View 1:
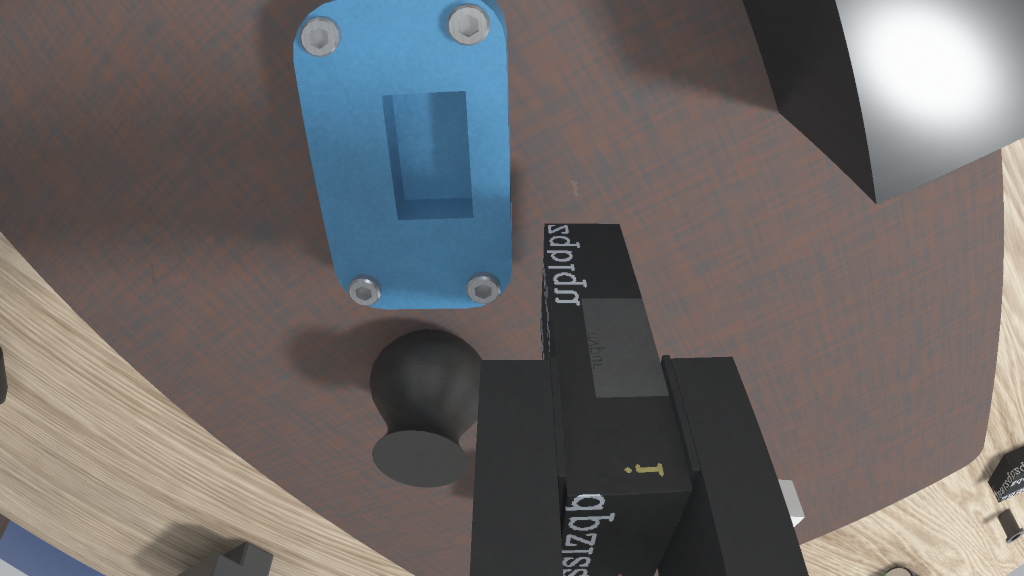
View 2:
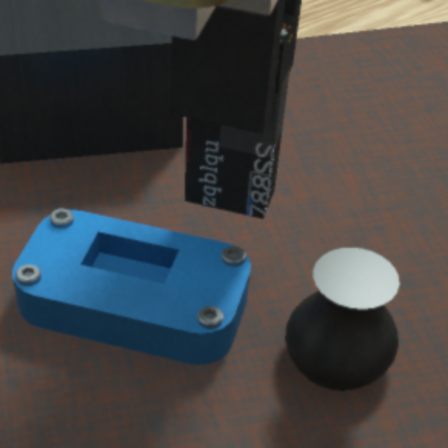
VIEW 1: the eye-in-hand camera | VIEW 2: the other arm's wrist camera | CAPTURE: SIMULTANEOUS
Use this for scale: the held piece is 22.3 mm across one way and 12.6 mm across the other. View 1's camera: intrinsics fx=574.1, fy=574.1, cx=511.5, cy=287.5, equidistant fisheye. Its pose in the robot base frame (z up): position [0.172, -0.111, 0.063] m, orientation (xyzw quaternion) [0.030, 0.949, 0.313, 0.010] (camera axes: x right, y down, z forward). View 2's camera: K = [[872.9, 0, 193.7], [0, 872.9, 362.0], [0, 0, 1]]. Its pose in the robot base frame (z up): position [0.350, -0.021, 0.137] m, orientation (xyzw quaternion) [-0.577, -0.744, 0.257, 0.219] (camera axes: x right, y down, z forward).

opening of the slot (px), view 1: (429, 158)
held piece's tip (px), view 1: (577, 278)
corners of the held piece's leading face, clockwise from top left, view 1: (544, 222), (619, 223), (606, 326), (540, 326)
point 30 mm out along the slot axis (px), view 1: (399, 257)
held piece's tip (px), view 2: (229, 196)
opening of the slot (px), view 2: (130, 257)
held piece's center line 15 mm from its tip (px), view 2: (233, 151)
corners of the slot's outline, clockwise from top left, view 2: (98, 231), (179, 249), (164, 283), (80, 264)
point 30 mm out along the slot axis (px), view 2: (126, 166)
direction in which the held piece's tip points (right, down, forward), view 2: [-0.03, 0.63, 0.77]
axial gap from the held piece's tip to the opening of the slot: 6 mm
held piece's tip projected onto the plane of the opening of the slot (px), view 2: (228, 213)
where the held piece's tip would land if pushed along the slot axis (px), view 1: (574, 258)
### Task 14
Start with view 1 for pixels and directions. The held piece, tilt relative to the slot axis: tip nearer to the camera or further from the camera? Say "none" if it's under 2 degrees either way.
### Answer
none
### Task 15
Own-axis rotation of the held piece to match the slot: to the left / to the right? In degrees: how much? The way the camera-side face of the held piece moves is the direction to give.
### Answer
1 degree left
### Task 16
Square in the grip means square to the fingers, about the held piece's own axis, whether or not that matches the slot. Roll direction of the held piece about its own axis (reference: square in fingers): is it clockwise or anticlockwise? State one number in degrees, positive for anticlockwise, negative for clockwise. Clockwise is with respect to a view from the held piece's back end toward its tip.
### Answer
0
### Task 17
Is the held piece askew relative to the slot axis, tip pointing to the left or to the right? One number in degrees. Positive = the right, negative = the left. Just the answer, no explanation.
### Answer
0
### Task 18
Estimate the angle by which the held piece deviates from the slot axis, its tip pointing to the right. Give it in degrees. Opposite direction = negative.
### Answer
0
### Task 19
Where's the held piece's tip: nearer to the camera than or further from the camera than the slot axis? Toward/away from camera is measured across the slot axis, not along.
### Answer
further
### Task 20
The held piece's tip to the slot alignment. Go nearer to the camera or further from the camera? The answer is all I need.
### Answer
nearer
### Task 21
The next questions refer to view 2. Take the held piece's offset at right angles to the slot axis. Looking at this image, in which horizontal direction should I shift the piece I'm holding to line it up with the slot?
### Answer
To the left.
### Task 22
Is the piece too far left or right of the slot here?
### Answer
right
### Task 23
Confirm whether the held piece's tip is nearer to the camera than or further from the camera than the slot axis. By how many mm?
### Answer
18 mm further
